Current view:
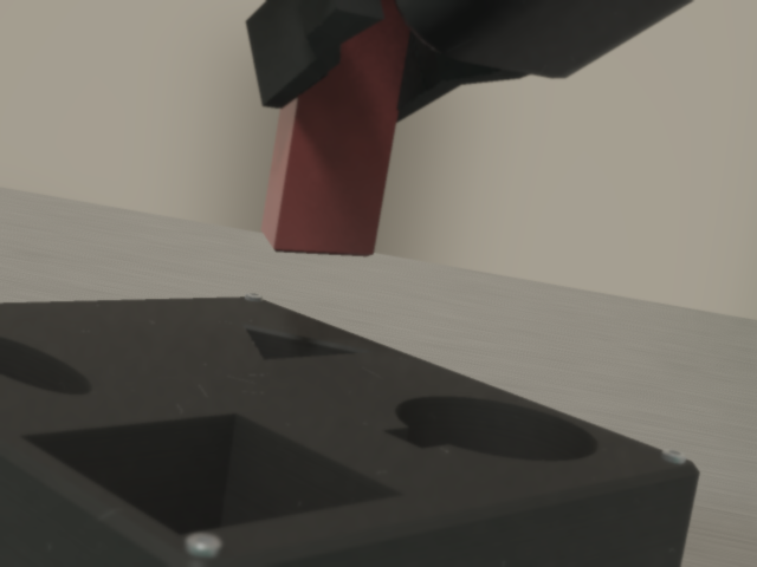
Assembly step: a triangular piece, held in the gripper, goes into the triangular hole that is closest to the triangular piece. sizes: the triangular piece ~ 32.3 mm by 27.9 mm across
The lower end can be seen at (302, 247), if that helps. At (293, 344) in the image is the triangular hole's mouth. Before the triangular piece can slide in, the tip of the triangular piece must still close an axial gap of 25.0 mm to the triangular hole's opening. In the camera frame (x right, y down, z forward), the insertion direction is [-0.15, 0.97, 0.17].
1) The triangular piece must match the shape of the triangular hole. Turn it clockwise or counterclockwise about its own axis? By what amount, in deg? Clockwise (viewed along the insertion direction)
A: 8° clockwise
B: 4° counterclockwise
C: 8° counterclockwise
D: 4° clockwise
B
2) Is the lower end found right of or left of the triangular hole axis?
Left
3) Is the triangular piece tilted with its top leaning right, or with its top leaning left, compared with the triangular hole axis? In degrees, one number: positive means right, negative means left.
1
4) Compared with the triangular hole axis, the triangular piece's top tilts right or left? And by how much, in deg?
Right, 1°
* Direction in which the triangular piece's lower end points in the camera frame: [-0.17, 0.97, 0.15]
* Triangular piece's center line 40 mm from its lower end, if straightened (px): (325, 91)
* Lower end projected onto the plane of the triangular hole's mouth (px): (288, 342)
